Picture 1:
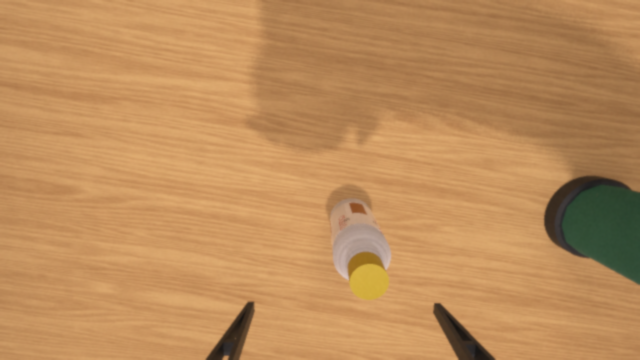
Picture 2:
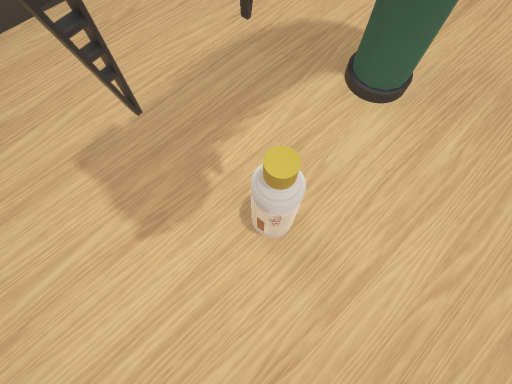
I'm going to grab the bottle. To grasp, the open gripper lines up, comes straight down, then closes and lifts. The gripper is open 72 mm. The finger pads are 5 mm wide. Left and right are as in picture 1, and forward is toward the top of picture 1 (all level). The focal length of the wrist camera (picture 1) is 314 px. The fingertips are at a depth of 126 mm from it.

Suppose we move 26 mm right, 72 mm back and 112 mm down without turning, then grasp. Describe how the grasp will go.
The fingers miss it, and close on air.
